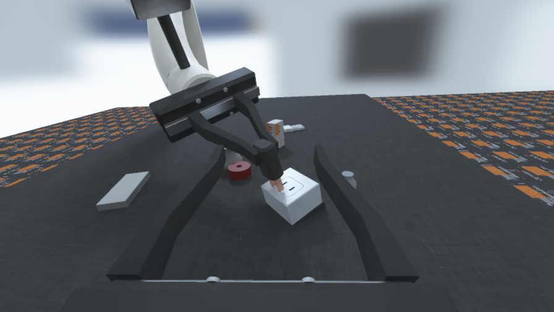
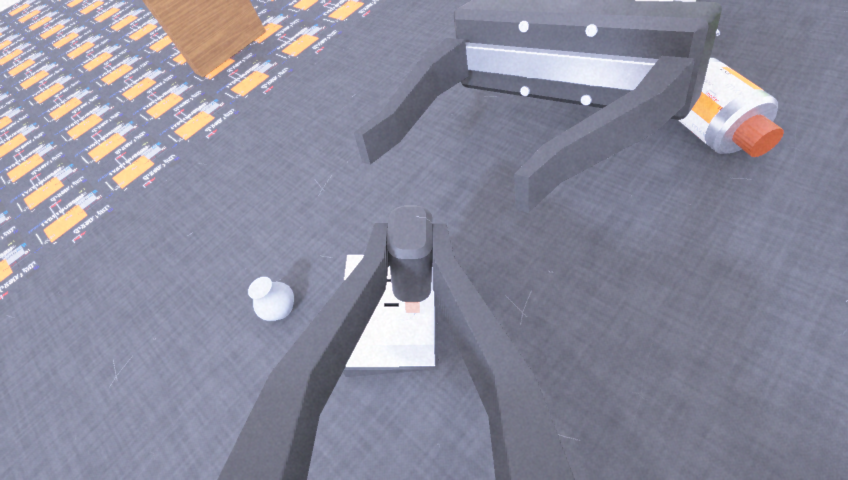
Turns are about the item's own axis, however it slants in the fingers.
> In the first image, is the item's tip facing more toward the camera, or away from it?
away
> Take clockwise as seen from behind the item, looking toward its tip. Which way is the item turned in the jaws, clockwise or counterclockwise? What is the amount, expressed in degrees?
0°
